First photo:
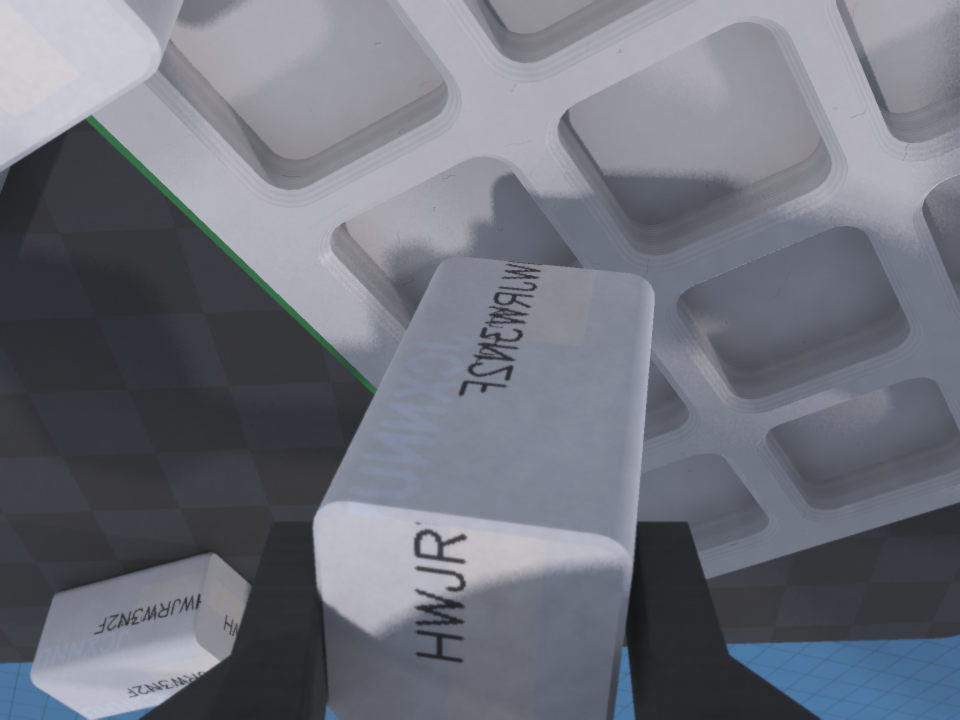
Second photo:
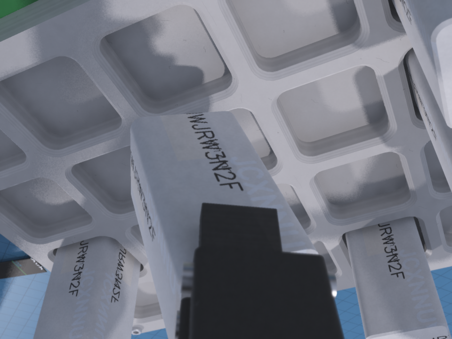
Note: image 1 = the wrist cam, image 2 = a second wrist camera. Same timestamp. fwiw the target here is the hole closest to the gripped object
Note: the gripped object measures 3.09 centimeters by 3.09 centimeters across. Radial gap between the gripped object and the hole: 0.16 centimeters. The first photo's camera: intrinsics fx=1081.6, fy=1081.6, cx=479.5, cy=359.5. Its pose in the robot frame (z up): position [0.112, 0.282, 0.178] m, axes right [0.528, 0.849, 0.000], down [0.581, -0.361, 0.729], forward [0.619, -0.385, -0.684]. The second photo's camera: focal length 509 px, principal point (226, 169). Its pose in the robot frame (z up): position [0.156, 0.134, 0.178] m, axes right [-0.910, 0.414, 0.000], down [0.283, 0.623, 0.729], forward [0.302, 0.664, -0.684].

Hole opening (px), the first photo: (459, 269)
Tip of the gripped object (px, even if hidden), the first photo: (539, 358)
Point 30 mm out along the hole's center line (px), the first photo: (457, 405)
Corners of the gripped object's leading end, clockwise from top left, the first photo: (441, 257), (651, 278), (630, 453), (439, 430)
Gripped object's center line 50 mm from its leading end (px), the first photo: (479, 591)
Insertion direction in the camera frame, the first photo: [0.00, -0.73, 0.68]
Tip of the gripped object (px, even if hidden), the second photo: (181, 156)
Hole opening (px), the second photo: (167, 67)
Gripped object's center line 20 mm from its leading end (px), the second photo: (199, 199)
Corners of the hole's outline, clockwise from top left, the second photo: (91, 44), (190, 2), (237, 89), (148, 121)
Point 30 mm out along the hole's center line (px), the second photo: (158, 131)
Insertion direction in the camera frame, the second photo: [0.00, -0.73, 0.68]
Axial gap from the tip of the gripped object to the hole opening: 27.2 mm
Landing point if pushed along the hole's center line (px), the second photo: (186, 99)
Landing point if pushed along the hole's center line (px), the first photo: (533, 237)
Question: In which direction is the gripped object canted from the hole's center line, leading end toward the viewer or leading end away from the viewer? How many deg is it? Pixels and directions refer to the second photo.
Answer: Away, 11°
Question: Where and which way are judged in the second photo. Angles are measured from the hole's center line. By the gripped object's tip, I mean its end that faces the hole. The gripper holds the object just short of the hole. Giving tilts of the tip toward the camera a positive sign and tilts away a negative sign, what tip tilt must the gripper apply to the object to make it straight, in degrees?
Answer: +11°
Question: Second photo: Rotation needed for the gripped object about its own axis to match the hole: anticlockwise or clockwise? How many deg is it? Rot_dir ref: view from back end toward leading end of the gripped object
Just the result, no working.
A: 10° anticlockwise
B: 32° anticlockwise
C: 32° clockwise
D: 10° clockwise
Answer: B
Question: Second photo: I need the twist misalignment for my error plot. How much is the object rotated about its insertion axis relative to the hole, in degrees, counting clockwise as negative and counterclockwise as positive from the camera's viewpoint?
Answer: -32°
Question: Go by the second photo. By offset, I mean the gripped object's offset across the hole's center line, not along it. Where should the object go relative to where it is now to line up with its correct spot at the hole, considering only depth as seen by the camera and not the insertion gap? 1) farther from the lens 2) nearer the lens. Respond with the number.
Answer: 2
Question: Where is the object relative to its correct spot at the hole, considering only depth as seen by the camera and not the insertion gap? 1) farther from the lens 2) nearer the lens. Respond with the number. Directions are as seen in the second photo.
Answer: 1
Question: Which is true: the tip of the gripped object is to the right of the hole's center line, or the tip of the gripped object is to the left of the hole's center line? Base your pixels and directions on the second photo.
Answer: Right
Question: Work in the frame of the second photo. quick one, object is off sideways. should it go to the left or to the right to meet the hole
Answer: to the left
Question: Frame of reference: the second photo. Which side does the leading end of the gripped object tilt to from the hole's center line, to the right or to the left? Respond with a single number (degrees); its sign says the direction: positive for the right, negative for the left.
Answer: -16
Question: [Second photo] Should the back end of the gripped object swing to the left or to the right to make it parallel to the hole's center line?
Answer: Left
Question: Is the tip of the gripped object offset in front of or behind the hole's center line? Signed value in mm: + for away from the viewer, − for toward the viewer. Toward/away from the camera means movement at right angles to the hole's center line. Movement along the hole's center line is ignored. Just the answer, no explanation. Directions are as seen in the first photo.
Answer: -6.8
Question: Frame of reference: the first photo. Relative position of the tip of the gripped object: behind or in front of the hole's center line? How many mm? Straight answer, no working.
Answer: In front, 6.8 mm
